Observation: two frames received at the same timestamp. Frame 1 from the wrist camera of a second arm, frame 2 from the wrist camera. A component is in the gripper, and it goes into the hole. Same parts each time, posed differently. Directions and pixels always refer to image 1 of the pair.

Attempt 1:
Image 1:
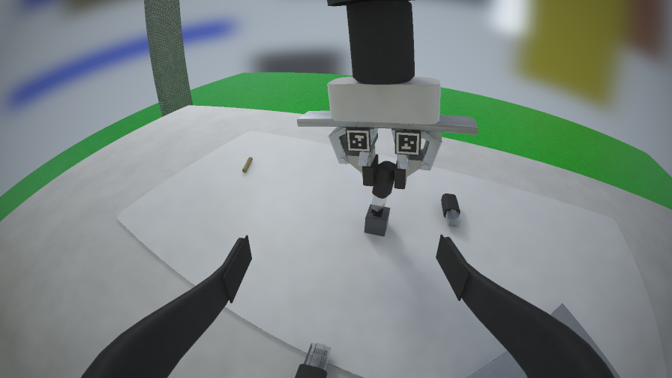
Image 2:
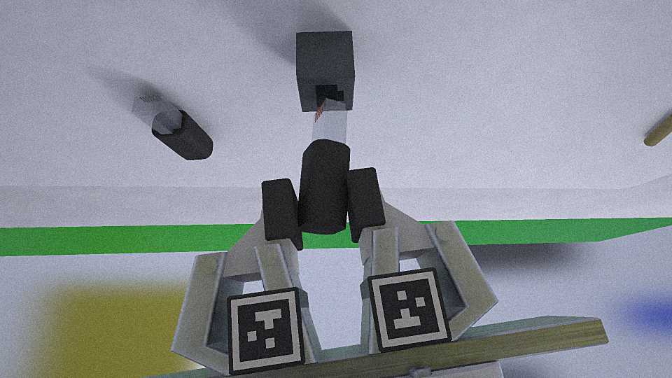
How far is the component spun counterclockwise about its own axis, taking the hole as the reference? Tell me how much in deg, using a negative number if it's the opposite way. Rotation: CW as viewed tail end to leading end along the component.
-23
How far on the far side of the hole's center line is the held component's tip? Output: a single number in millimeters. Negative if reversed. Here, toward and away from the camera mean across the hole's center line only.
1.4
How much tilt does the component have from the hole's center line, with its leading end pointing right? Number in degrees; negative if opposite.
-6

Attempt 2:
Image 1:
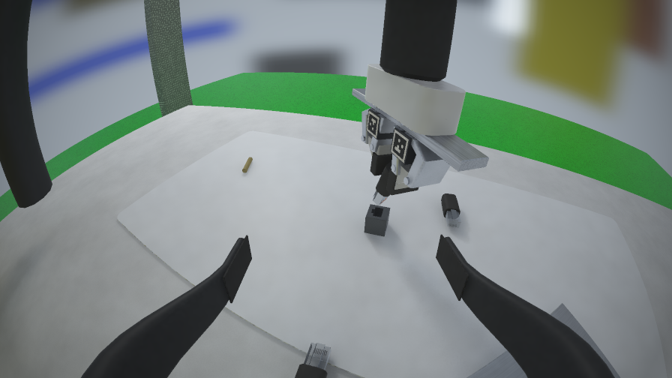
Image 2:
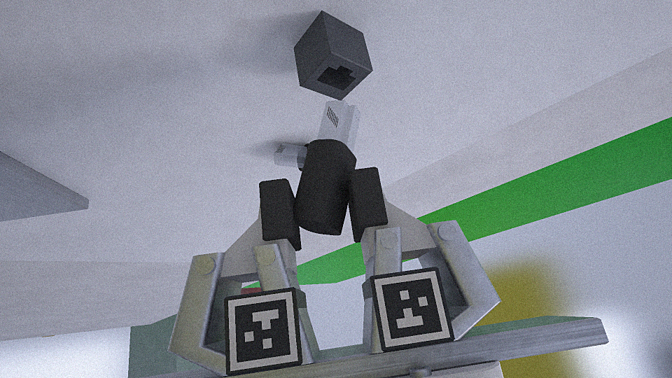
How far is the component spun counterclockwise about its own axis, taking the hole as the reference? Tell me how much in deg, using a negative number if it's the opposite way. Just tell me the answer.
-27
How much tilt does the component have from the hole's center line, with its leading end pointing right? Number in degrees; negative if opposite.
-13

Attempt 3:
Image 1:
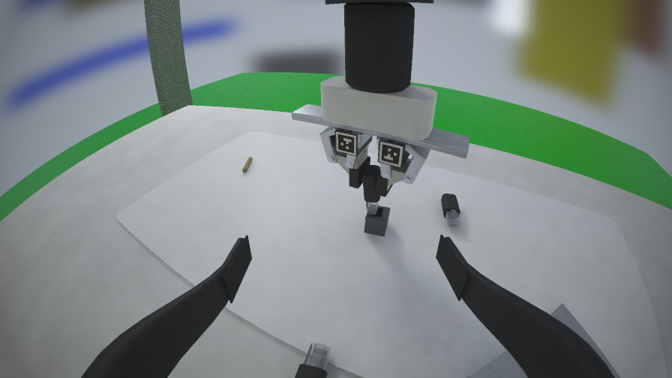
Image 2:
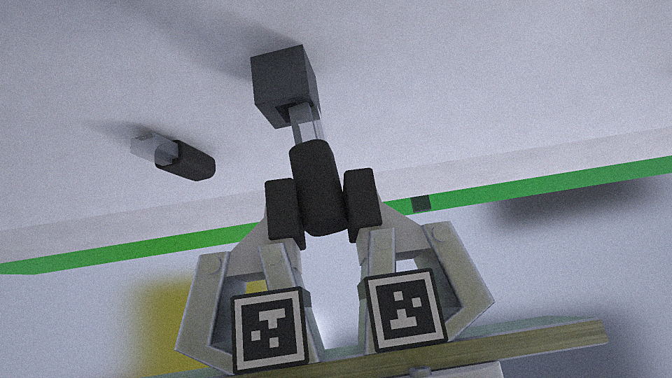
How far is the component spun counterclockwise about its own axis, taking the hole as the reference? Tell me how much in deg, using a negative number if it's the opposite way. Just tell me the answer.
1
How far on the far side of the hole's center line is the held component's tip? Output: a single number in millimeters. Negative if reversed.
0.3
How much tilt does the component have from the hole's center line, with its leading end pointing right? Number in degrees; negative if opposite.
6

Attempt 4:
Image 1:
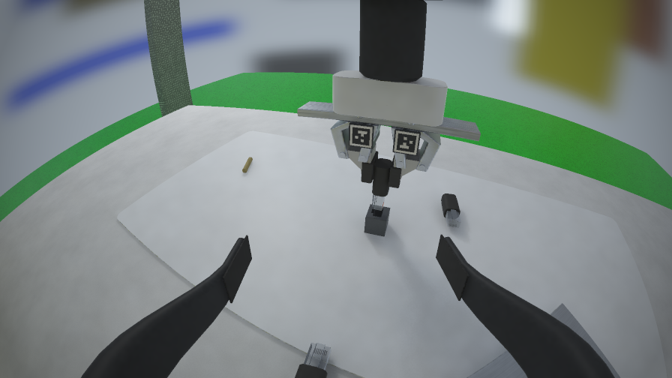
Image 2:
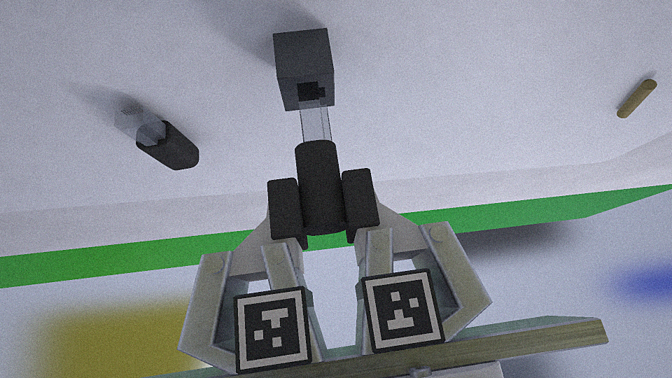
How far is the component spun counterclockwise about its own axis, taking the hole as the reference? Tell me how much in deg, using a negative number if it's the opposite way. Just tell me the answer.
0
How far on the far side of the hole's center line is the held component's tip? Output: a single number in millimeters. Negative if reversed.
0.0
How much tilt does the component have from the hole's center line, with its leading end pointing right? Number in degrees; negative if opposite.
0

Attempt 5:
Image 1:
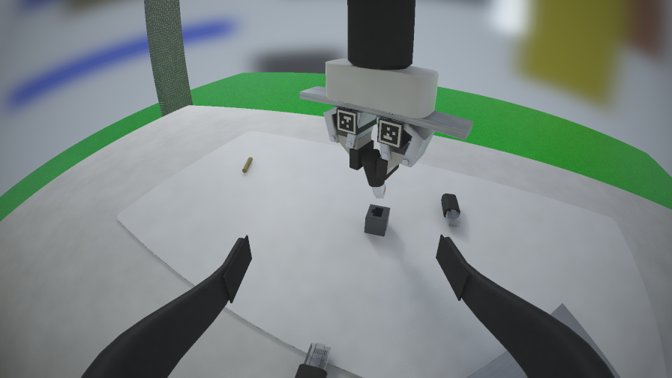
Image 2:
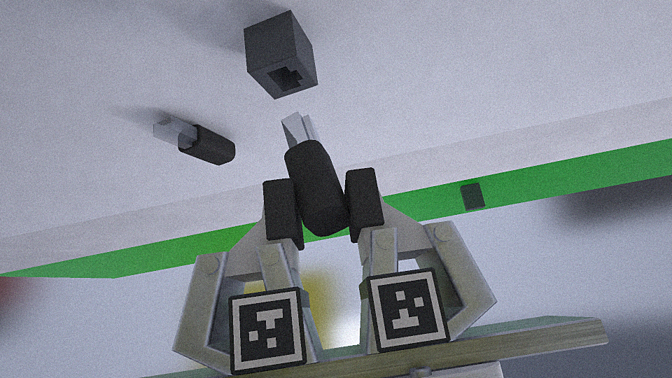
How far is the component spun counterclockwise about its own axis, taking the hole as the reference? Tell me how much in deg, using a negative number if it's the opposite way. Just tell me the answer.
-1
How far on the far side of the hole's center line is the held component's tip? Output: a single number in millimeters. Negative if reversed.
5.7
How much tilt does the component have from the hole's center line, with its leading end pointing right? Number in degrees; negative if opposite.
15

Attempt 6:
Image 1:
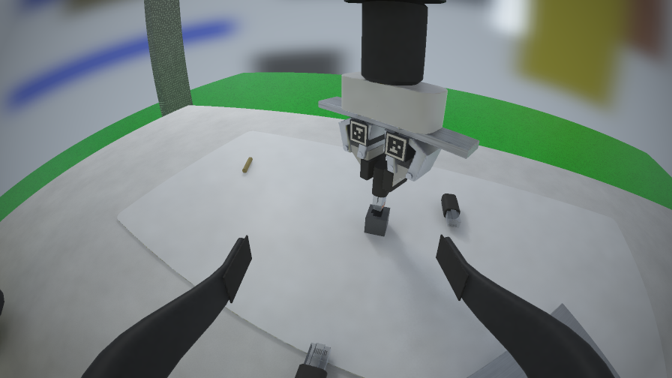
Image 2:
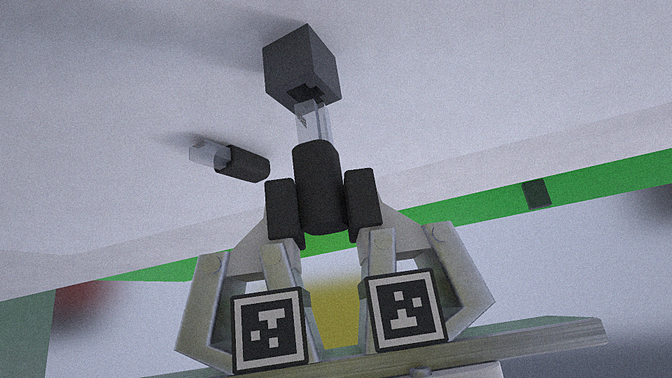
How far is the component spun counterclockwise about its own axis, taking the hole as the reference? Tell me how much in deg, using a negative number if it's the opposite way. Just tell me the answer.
-10
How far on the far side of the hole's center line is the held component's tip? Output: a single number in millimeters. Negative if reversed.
2.2
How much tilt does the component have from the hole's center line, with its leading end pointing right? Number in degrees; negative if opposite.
0
